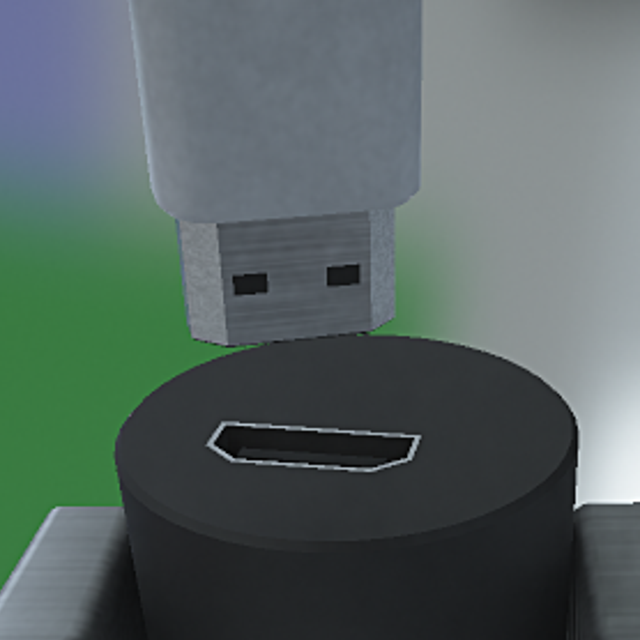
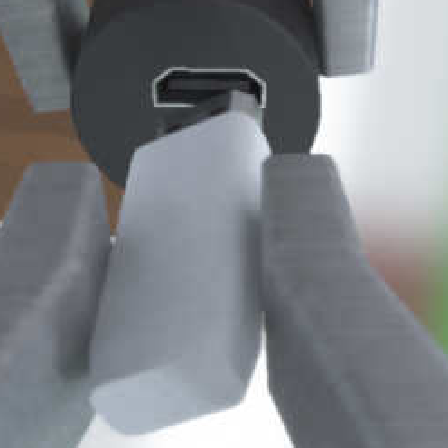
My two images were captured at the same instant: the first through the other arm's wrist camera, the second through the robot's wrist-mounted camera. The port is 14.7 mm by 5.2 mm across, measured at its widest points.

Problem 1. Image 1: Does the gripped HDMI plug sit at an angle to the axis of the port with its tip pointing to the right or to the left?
left
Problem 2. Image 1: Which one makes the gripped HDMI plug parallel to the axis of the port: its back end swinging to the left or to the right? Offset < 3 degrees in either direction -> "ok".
ok
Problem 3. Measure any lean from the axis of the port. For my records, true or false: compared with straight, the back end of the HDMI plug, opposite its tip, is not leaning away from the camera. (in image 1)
True
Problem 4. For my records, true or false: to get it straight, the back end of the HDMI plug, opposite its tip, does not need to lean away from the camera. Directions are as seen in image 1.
False
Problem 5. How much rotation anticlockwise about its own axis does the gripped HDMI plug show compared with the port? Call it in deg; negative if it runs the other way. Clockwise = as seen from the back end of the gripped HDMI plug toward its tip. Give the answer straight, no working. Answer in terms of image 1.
26.2
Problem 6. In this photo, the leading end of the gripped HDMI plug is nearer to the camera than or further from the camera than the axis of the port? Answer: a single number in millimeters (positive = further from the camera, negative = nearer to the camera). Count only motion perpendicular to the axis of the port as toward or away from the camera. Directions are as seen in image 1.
-2
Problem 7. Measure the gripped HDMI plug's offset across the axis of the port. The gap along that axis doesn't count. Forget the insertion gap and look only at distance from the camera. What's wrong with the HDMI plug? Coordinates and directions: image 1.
Too close to the camera.
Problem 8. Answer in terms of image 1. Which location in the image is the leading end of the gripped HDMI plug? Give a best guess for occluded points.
(294, 328)
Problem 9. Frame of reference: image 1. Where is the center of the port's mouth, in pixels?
(310, 447)
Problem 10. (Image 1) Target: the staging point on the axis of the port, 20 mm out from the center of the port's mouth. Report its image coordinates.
(288, 168)
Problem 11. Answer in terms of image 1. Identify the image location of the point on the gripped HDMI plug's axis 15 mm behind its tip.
(281, 94)
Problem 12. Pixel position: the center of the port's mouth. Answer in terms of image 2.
(209, 88)
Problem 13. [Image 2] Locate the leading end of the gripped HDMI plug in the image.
(206, 116)
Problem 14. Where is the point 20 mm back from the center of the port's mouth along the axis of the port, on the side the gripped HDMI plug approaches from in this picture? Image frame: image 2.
(203, 173)
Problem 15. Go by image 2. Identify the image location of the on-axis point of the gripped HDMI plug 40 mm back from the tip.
(177, 327)
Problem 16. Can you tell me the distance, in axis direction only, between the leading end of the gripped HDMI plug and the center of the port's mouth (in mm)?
10 mm
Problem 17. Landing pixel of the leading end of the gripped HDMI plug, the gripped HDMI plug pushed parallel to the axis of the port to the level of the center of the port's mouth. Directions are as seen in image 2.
(208, 76)
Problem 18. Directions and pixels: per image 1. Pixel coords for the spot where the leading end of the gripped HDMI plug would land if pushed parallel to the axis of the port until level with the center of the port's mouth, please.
(304, 458)
